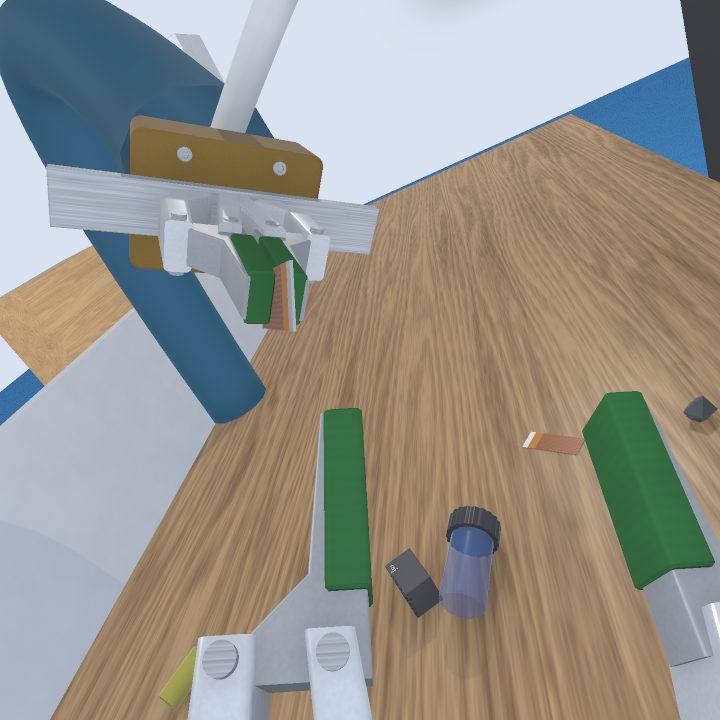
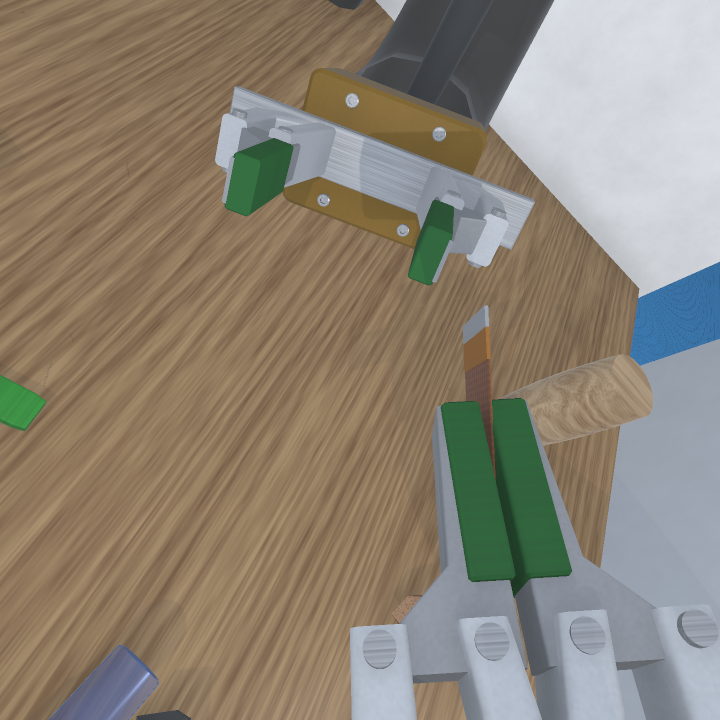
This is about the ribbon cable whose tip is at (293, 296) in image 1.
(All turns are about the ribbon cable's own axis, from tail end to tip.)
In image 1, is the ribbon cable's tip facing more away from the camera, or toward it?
toward
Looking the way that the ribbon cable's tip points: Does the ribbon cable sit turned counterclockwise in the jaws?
no
